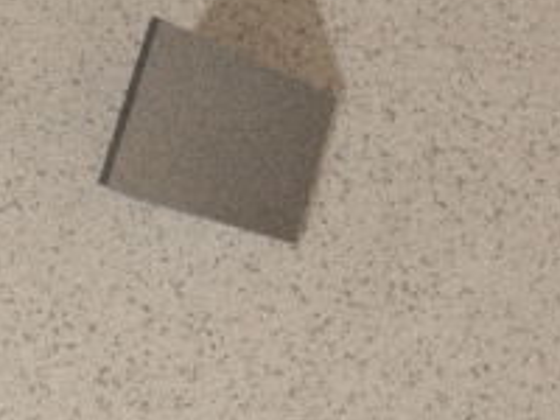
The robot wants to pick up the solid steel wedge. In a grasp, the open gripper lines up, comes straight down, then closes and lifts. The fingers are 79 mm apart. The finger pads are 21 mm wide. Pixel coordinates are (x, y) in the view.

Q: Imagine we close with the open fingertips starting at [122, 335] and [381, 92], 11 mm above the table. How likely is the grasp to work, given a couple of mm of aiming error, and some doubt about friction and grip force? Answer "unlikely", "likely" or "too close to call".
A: unlikely
